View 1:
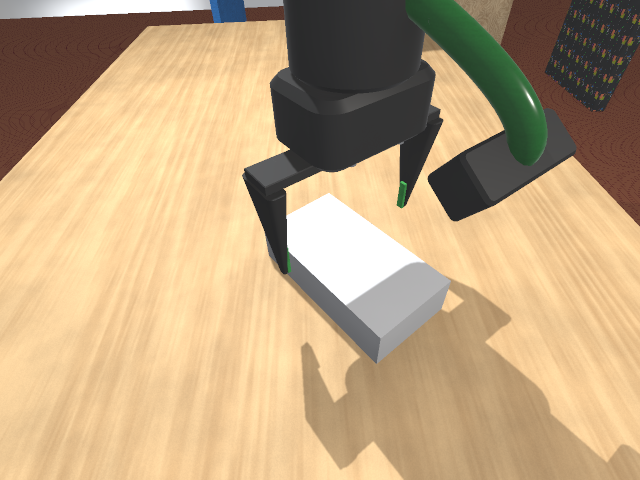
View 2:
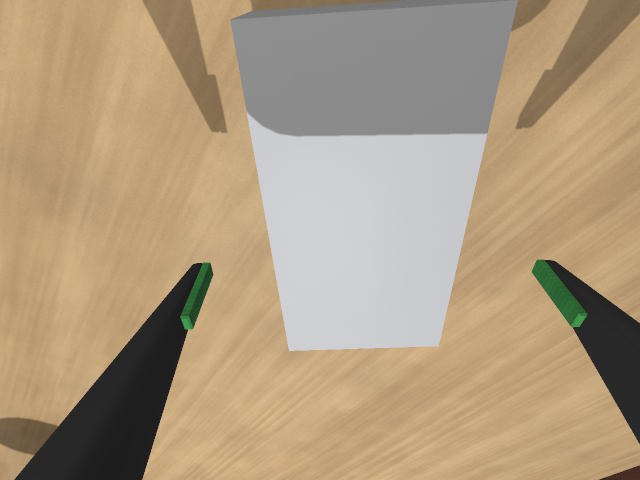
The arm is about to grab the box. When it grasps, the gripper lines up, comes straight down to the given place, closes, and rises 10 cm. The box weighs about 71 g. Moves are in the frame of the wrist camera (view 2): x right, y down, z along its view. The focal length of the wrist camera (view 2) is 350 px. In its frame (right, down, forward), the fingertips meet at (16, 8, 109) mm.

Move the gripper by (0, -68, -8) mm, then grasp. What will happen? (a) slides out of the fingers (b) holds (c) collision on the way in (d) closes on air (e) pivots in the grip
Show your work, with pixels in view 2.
Open fingertips: (202, 37) and (549, 31)
Their height above the table: 15 mm
Way in: clear.
The fingers overlap it by 18 mm from their tips.
Width at the pads: 66 mm
Once gripped, the pads press on it head-on.
Weight: about 71 g
Center of mass: (361, 208), 57 mm horizontally from the middle of where it's gripped
The pads can hold that.
Answer: b
